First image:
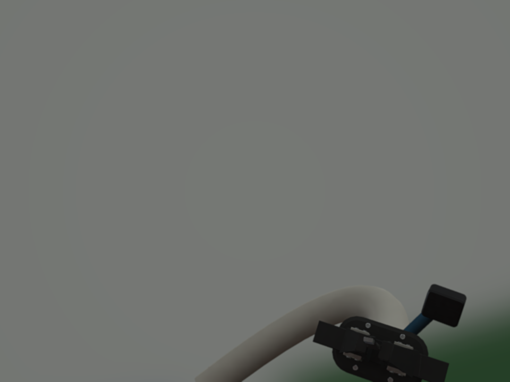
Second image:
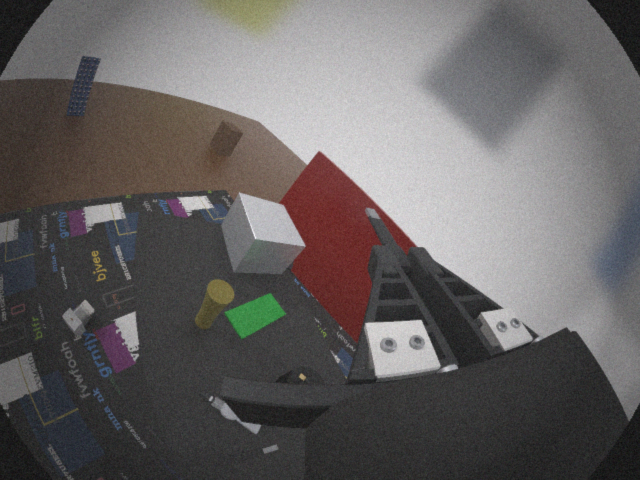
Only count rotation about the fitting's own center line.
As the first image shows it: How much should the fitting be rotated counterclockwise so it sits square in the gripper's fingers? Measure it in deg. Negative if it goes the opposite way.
-7.7
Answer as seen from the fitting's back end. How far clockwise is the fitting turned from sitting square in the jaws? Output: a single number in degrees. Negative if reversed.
7.7
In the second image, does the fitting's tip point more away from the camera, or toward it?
away
